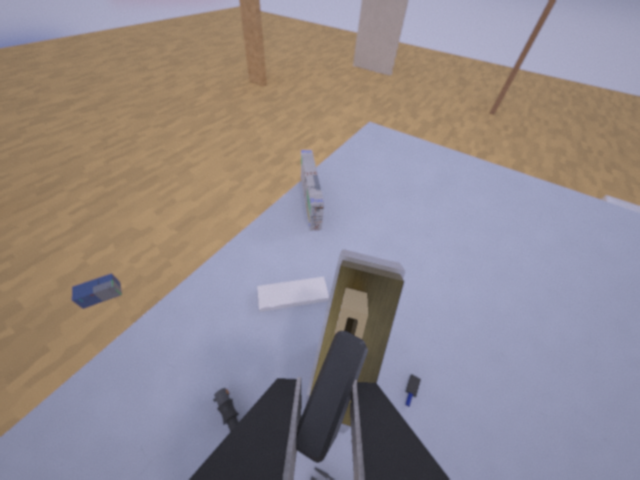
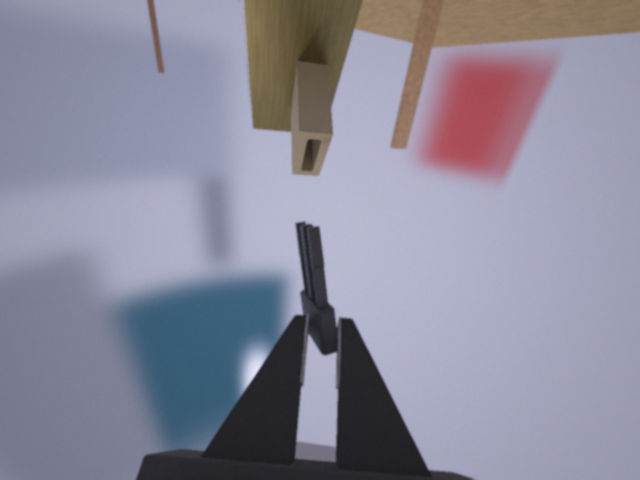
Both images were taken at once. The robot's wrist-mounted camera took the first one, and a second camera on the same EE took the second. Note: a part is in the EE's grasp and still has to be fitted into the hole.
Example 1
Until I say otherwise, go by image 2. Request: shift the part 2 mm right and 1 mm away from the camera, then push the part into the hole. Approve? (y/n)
No. Tilt the part's tail end 5 deg left and 30 deg towards the camera, pivoting on its tip. Twist it 7 deg counterclockwise, as seen from its tail end. Then make that move, and slide it straight in.

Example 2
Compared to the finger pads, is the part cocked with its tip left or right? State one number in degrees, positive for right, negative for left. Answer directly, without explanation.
-9

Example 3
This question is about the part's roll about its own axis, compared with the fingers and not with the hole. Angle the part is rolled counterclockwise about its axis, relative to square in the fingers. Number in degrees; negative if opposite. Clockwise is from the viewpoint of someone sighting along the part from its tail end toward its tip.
-22
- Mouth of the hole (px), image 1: (347, 339)
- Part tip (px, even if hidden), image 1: (350, 380)
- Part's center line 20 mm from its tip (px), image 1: (344, 383)
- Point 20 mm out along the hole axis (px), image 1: (345, 362)
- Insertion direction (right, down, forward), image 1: [0.15, -0.10, 0.98]
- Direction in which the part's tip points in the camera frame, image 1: [0.19, 0.41, 0.89]
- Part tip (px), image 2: (306, 224)
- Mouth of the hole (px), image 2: (310, 156)
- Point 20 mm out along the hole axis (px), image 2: (312, 201)
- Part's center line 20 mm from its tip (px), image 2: (312, 275)
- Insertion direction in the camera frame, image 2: [-0.05, -0.95, 0.31]
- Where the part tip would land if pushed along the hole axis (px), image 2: (304, 155)
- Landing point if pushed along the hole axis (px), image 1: (352, 341)

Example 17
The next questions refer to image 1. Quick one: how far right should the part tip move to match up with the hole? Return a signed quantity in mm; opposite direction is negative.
-2

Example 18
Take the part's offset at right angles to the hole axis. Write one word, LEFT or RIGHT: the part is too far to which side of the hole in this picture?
RIGHT
